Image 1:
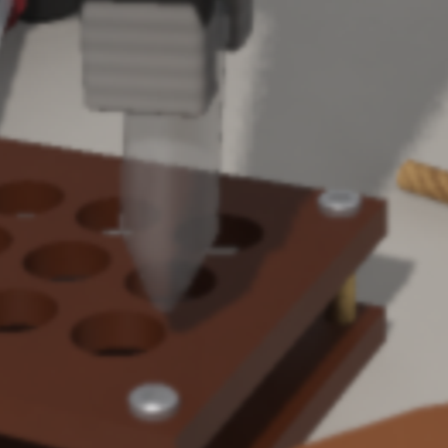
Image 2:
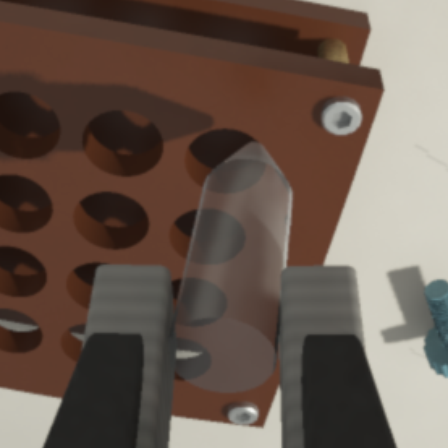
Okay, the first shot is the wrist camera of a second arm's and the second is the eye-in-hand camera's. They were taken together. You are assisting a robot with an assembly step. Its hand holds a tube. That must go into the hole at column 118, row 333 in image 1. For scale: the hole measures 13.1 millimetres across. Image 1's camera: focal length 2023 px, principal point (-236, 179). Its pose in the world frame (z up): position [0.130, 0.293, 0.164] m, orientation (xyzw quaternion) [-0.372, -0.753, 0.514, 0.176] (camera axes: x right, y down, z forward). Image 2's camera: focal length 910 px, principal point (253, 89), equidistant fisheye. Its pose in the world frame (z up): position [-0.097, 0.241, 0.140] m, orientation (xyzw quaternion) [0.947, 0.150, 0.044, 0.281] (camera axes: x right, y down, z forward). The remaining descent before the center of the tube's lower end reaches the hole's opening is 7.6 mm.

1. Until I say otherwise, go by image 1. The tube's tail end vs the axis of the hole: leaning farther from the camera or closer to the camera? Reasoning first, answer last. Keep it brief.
If it were straight, the tube would be seen about 61° from end-on
It's seen about 66° from end-on
Its tail end leans 66 - 61 = 5° farther from the camera, so its tip points closer to the camera
=> Farther
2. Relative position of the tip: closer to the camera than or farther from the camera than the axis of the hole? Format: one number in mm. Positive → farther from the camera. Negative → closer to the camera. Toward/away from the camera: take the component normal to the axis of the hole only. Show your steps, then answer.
Image 1: tip at (164, 306), hole at (118, 333)
Image 2: tip at (254, 150), hole at (225, 161)
Let g be the gap along the axis, d the offset away from image 1's camera, and s the offset to the right in image 1
s ≈ 6.4 mm
In image 1 it looks 3.3 mm out along the axis: 0.87 g + 0.49 d - 0.01 s = 3.3
In image 2 it looks 4.3 mm across the axis (right is positive): -0.95 d - 0.31 s = 4.3
Solving: g = 7.6 mm, d = -6.6 mm
=> -6.6
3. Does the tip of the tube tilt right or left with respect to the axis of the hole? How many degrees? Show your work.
Tip at (164, 306)
20 mm back along its center line: (170, 166)
If it were straight, that would be at (159, 171)
The difference has a component of 11.7 px right
At about 7.91 px/mm, that's 11.7 / 7.91 = 1.5 mm
Its tail end leans asin(1.5 / 20) = 4° that way, so its tip points left
=> Left, 4 degrees
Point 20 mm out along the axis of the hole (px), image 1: (111, 203)
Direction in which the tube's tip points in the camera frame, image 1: [0.03, 0.93, 0.36]
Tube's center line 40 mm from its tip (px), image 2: (223, 346)
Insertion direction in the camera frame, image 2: [0.00, -0.55, 0.84]
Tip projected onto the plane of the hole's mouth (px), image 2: (254, 121)
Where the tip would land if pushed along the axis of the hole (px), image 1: (166, 355)
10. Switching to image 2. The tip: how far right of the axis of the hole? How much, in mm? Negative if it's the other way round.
4.5
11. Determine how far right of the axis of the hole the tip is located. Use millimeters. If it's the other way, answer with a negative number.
4.5
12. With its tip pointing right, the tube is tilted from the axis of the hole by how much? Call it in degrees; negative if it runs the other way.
5
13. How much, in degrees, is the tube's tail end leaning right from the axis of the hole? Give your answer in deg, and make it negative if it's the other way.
-5
